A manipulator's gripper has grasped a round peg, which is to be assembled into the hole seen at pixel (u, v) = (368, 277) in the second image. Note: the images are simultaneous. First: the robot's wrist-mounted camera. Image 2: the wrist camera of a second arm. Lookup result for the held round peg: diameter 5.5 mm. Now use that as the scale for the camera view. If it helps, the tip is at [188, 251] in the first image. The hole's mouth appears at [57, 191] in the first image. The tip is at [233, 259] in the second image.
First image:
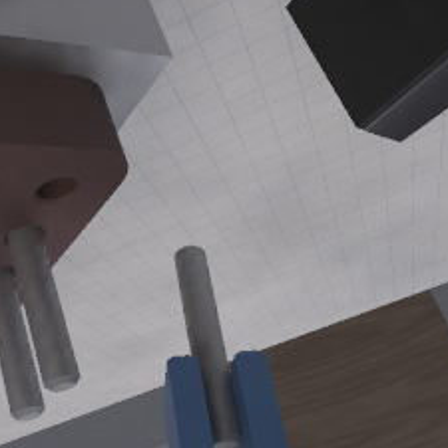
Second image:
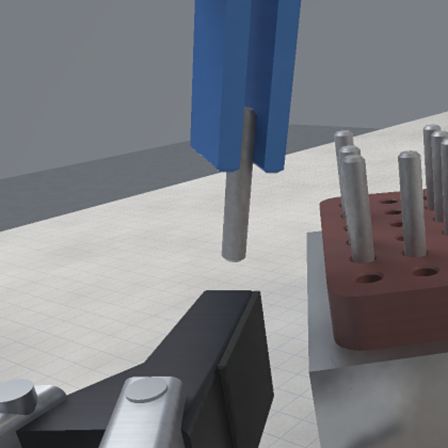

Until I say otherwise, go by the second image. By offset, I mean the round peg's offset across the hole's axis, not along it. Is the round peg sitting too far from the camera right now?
Yes
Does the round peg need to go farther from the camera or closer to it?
Closer to the camera, by 14.3 mm.
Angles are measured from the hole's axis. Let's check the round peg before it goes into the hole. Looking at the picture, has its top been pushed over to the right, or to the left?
Right
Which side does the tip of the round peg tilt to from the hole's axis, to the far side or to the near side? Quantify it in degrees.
Far side, 5 degrees
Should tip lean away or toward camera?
toward
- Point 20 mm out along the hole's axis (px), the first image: [93, 314]
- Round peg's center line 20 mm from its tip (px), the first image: [207, 352]
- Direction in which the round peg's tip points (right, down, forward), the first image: [-0.05, -0.79, 0.61]
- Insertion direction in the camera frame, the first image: [-0.24, -0.85, 0.47]
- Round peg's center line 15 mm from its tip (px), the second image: [237, 199]
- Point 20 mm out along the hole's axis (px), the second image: [360, 192]
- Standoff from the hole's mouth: 3.6 mm
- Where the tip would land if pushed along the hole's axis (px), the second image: [236, 272]
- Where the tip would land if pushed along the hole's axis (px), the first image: [182, 234]
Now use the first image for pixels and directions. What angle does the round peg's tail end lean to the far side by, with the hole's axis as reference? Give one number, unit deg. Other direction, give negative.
-12
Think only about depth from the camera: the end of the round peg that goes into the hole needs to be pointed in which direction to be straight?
Toward the camera
